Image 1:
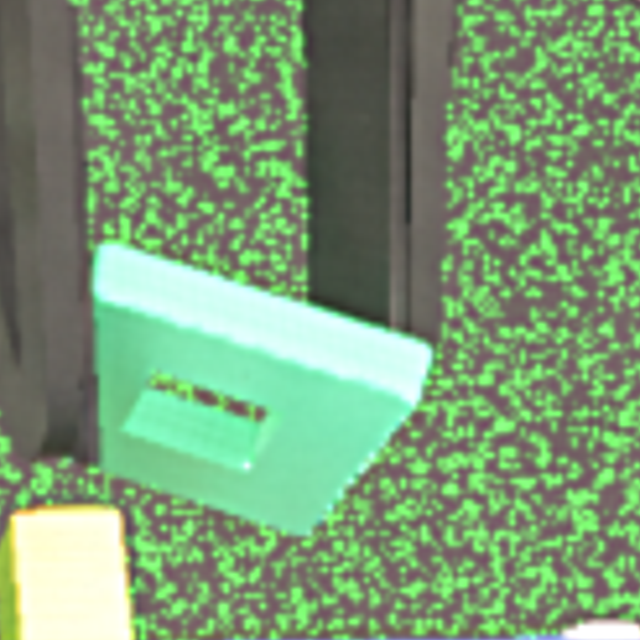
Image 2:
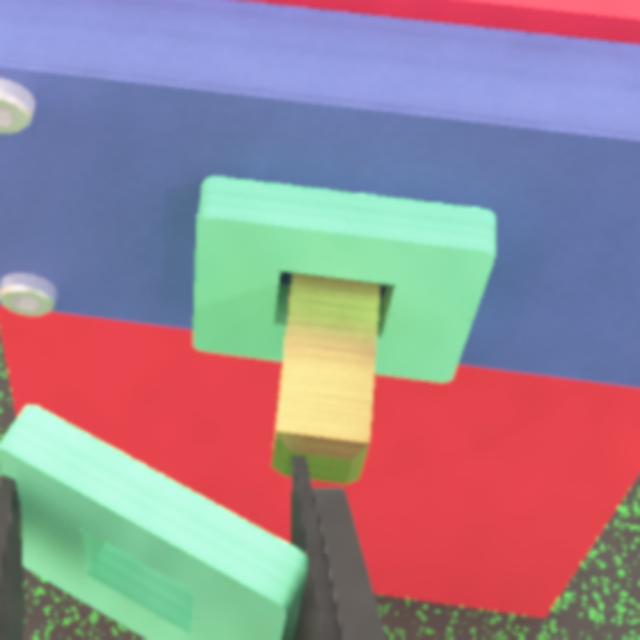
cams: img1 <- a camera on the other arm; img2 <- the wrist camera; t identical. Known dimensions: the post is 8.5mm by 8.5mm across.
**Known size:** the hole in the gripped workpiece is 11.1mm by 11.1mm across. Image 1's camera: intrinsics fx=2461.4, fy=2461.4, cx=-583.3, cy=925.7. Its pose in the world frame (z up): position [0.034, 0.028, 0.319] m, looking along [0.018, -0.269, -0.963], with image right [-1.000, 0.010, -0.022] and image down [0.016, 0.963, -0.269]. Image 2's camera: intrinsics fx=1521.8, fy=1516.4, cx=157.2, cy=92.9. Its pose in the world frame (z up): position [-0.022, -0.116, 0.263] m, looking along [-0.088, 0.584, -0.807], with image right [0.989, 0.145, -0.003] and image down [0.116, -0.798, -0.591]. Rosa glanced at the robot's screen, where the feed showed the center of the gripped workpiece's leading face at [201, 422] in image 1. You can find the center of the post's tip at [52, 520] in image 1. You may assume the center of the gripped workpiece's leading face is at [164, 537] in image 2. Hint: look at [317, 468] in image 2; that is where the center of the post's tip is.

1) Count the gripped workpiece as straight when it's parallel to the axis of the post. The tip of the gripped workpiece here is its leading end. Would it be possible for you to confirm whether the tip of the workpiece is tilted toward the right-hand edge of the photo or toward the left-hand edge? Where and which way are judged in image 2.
It is tilted toward the right-hand edge.
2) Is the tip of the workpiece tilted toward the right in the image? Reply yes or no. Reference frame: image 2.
yes
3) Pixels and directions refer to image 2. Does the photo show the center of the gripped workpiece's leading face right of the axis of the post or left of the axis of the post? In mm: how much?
left, 13 mm
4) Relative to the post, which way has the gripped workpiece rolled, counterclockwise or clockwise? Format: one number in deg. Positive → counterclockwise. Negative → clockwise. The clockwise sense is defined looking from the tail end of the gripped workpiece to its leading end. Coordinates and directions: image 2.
0
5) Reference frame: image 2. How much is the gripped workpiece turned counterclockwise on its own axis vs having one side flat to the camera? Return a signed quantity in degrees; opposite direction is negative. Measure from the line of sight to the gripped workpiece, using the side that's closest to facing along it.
+11
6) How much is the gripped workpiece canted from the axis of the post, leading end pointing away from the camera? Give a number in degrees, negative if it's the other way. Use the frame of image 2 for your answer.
+1
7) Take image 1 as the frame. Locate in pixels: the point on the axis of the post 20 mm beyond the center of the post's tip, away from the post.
[34, 307]
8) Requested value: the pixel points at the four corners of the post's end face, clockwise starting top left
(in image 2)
[288, 451], [352, 459], [346, 484], [284, 475]
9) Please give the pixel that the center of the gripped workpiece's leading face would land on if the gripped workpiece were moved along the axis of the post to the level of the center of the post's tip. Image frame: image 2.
[177, 448]
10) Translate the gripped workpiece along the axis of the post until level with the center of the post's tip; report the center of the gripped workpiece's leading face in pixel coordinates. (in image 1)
[211, 516]
